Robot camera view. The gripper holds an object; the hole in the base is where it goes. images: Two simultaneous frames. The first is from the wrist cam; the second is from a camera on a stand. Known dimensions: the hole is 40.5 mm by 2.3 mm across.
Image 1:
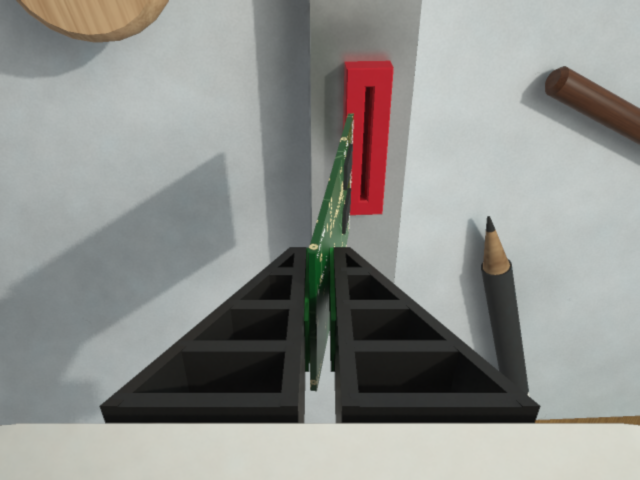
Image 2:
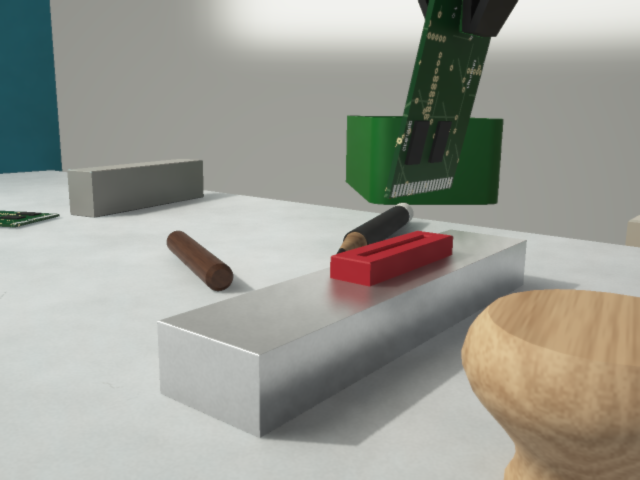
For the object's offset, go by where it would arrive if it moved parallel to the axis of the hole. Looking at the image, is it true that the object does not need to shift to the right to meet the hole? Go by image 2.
Yes

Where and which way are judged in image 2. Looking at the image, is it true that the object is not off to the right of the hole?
No

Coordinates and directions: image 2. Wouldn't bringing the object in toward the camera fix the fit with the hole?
No

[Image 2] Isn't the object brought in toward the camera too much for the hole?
Yes

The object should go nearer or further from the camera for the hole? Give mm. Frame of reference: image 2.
Further, 3.4 mm.

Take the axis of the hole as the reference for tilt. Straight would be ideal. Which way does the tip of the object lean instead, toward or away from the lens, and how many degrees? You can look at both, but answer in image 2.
Away from the lens, 5°

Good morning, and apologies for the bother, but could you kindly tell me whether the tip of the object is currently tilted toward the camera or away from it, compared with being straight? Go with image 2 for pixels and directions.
Away

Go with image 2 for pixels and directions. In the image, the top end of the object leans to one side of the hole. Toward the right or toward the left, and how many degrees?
Toward the right, 11°

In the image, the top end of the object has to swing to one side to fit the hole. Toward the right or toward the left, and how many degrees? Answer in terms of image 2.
Toward the left, 11°

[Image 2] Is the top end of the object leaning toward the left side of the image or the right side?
Right side
